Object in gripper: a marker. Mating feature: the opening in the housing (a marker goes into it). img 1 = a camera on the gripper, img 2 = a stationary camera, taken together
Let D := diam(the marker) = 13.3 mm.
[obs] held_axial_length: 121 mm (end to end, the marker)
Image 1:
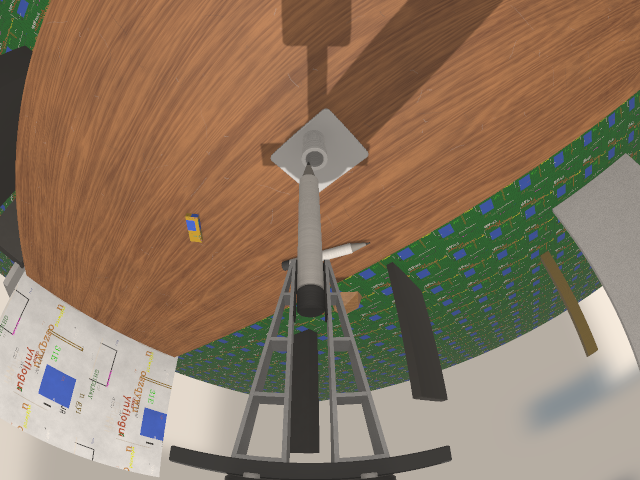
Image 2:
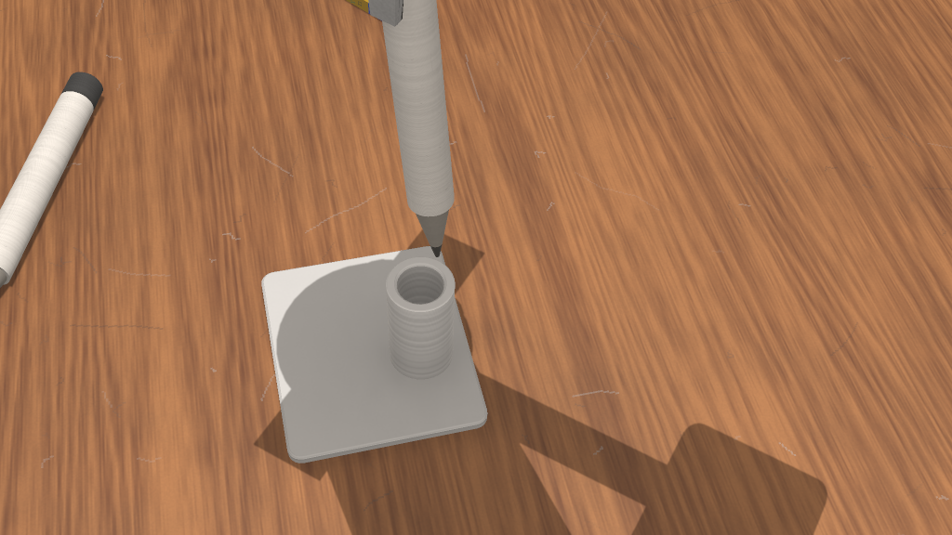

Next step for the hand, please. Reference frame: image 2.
Tilt the marker's tail end 5° right and 2° toward the camera, pivoting on its leading end. Move the marker 5.1 mm left and 2.7 mm toward the camera. Then slide it straight in.
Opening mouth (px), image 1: (314, 159)
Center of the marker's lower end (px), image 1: (308, 162)
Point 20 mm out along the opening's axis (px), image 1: (315, 172)
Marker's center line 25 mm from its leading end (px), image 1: (308, 182)
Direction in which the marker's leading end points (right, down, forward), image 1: [-0.01, -0.77, 0.64]
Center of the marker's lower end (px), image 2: (437, 255)
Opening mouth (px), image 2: (420, 283)
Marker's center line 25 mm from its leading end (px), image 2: (430, 198)
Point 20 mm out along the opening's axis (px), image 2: (419, 242)
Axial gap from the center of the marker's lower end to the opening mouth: 10.2 mm
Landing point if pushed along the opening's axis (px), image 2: (437, 276)
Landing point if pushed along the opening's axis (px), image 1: (308, 156)
